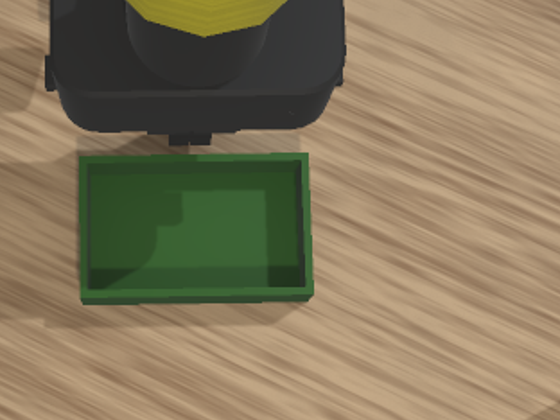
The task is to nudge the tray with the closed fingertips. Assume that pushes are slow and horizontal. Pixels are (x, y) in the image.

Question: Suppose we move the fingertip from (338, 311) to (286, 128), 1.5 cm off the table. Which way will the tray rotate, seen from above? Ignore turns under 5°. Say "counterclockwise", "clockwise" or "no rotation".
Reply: counterclockwise
